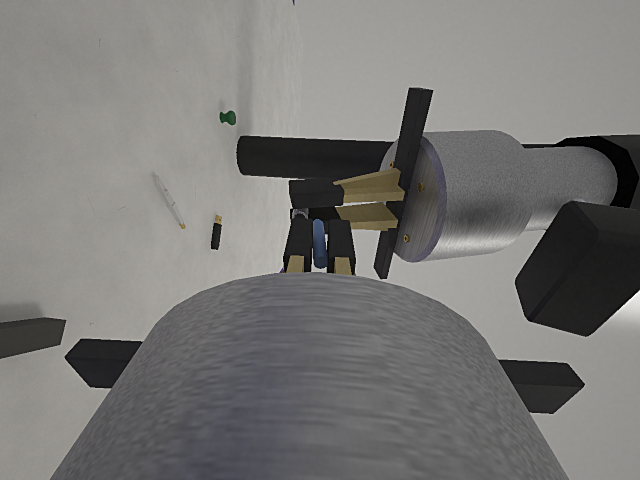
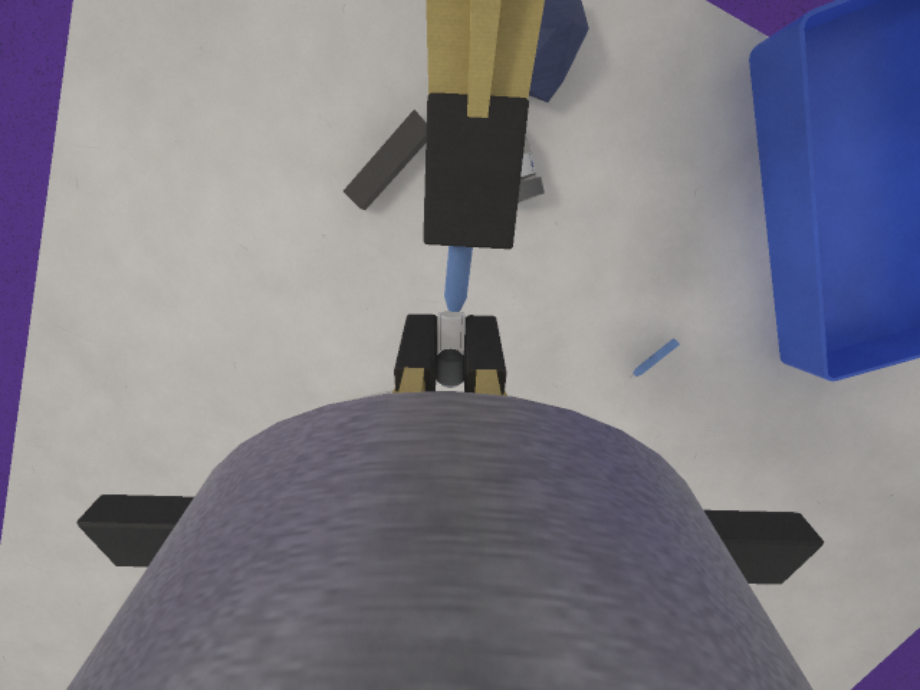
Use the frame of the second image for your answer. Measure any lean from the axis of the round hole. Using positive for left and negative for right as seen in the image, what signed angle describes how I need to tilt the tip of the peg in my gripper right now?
-4°

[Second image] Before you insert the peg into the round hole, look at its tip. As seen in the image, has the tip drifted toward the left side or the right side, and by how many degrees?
The left side, 4 degrees

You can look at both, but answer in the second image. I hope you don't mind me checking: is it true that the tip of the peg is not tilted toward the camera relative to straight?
Yes

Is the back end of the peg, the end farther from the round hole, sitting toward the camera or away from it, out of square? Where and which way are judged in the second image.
Toward the camera

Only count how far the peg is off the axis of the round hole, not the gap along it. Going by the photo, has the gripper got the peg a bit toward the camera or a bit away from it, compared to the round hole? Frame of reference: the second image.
A bit toward the camera, 9.9 mm.

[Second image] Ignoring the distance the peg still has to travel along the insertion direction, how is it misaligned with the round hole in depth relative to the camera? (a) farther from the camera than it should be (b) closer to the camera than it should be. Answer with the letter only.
b

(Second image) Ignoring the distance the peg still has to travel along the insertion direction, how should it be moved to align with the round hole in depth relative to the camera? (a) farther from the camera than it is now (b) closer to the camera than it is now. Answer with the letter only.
a

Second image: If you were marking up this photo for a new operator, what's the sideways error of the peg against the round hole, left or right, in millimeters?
Right, 0.7 mm
